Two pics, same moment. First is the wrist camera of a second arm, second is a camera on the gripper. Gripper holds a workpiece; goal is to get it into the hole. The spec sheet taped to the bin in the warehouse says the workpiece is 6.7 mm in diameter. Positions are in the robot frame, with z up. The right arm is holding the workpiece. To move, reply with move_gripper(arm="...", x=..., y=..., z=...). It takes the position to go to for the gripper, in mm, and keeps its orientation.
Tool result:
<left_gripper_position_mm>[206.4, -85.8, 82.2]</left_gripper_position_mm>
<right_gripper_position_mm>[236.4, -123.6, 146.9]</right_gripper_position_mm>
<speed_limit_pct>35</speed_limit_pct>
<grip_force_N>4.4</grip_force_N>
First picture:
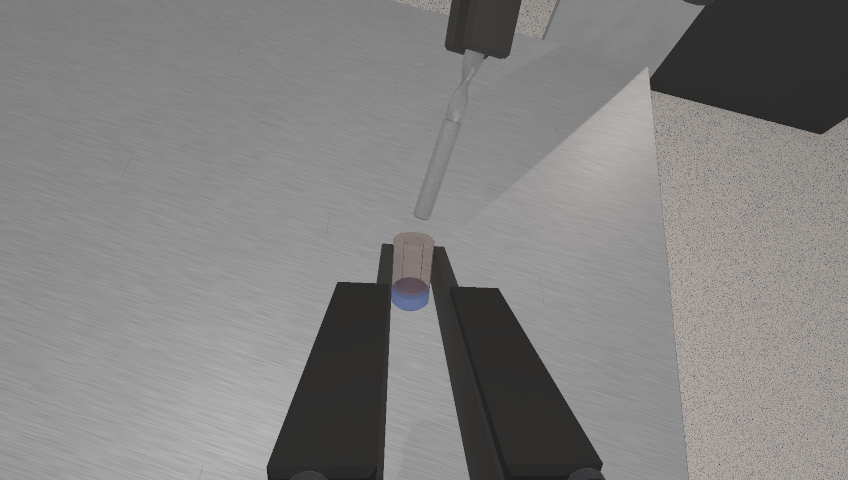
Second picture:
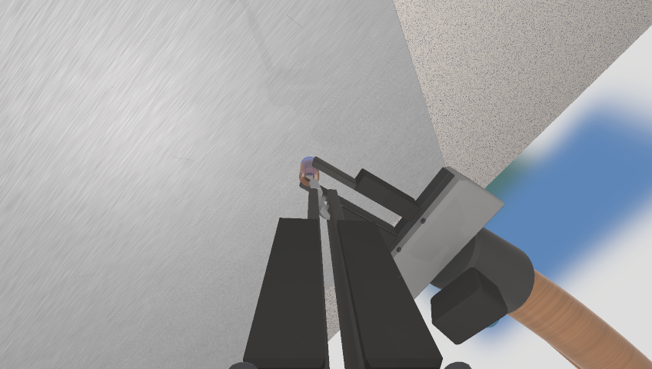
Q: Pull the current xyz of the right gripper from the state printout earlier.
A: [236.4, -123.6, 146.9]
